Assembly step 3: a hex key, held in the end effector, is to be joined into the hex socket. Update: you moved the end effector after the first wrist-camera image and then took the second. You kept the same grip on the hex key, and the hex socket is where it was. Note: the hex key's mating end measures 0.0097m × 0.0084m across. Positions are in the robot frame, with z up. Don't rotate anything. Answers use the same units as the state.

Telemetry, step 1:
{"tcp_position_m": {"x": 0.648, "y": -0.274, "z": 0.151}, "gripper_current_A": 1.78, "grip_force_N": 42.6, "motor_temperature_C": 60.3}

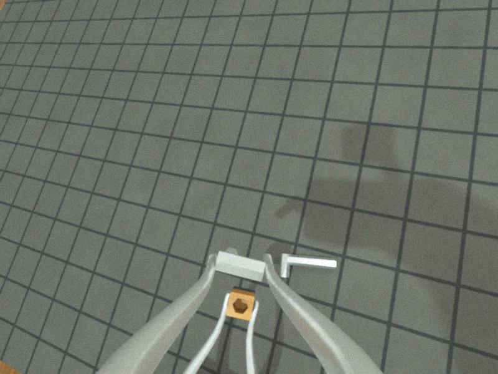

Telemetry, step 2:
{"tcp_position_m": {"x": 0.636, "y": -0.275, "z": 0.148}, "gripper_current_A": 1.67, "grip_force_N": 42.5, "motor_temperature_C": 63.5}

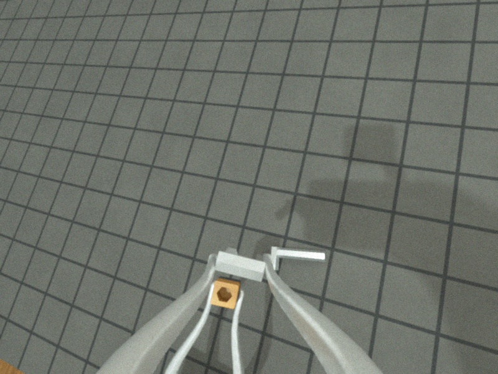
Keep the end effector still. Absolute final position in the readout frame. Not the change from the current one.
{"x": 0.636, "y": -0.275, "z": 0.148}
